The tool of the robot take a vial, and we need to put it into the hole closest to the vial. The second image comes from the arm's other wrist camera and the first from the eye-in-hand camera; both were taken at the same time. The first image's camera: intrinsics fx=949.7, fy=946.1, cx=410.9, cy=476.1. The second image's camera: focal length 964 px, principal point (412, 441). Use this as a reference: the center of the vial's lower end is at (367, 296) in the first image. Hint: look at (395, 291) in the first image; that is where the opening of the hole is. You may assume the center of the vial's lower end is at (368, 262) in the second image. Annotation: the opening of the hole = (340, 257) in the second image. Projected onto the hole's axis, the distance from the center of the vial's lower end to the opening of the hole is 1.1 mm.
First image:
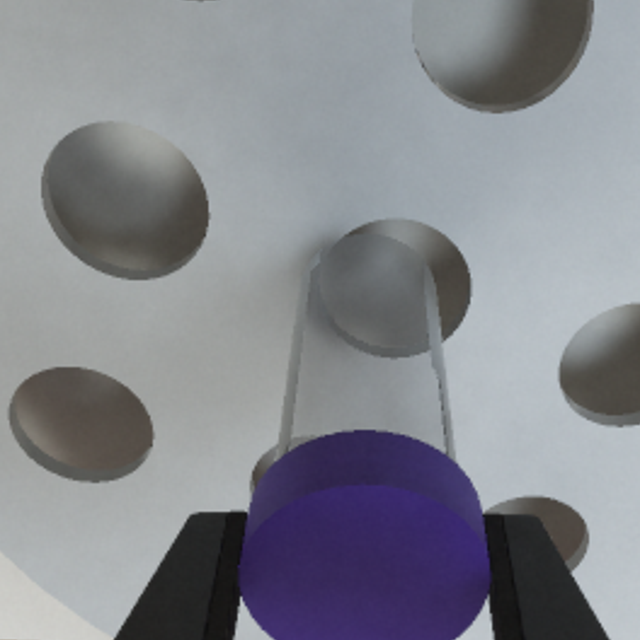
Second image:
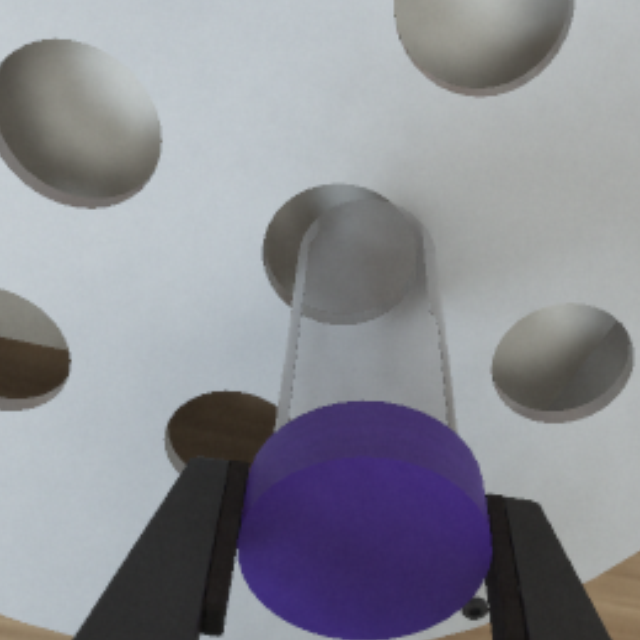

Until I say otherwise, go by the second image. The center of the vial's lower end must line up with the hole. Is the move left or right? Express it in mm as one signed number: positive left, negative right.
+5
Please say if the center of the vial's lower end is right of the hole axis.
yes
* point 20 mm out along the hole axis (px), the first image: (397, 343)
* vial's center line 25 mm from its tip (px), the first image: (367, 362)
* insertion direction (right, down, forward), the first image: [-0.03, -0.61, 0.79]
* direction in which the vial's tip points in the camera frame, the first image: [-0.03, -0.61, 0.79]
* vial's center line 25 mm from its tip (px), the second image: (367, 330)
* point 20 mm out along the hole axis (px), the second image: (337, 310)
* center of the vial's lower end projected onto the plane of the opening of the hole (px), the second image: (368, 259)
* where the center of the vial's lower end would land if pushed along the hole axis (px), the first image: (367, 293)
